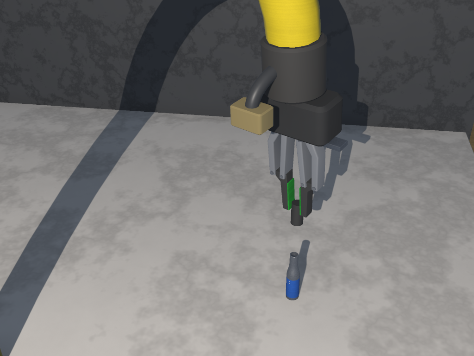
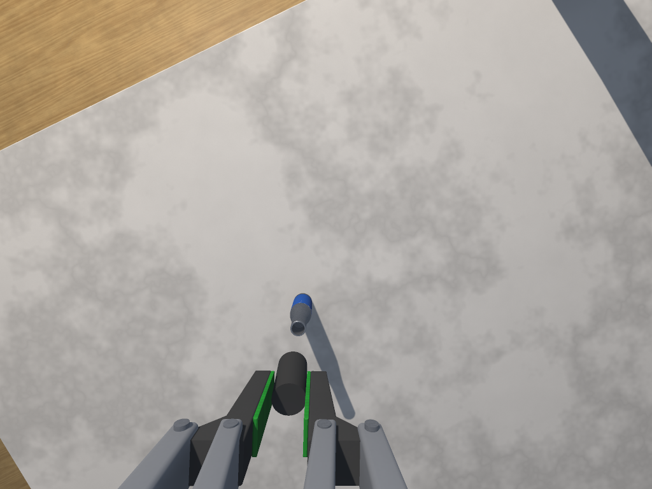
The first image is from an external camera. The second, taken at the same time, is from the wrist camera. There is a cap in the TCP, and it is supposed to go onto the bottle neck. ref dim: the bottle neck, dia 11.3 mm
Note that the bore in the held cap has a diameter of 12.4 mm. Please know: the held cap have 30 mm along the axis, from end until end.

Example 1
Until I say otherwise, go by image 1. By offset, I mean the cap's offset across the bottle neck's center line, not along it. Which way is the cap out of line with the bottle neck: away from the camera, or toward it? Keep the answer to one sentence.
It is out of line away from the camera.
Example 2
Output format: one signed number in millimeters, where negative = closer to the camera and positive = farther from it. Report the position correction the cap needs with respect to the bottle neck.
-3
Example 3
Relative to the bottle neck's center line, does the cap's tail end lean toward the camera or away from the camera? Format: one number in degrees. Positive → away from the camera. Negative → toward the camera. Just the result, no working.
4
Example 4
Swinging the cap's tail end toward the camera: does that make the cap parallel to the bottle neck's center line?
yes
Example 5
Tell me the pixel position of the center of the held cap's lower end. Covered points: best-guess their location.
[296, 222]
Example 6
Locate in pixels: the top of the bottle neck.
[294, 254]
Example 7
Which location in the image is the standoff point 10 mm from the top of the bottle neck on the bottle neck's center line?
[294, 248]
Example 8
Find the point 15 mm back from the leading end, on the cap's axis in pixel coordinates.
[297, 212]
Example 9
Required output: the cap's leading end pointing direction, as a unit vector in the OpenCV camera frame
[0.00, 0.89, 0.47]
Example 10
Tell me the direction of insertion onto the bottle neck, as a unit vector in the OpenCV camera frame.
[0.02, 0.85, 0.52]
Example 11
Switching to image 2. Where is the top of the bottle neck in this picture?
[298, 328]
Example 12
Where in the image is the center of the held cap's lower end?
[292, 364]
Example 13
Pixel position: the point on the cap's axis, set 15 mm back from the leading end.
[291, 380]
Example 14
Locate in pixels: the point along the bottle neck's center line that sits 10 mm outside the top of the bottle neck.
[297, 333]
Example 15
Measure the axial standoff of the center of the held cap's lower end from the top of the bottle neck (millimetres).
49
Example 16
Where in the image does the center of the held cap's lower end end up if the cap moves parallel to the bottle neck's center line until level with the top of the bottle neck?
[298, 332]
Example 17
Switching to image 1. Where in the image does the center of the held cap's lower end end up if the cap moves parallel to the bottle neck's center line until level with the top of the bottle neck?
[295, 253]
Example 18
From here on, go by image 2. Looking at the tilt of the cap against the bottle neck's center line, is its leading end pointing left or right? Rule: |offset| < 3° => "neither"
neither
